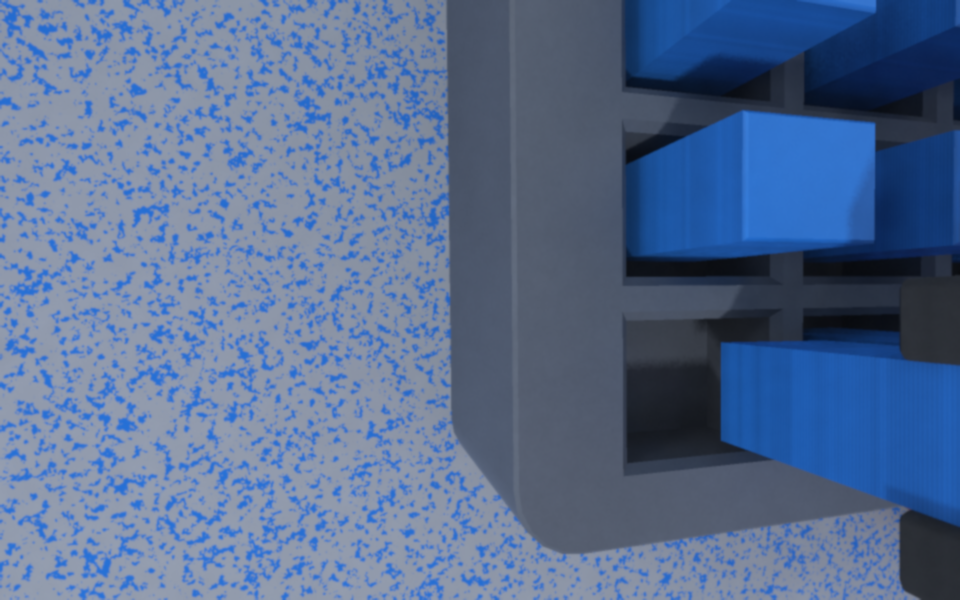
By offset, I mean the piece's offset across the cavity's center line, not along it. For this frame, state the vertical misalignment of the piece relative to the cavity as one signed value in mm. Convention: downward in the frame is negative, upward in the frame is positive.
+2.1 mm

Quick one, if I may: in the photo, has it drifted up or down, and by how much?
Up, 2.1 mm

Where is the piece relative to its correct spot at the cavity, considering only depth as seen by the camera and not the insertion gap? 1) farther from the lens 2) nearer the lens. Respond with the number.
1

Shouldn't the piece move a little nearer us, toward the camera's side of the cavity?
Yes

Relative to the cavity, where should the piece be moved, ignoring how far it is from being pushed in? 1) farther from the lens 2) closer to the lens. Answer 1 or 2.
2
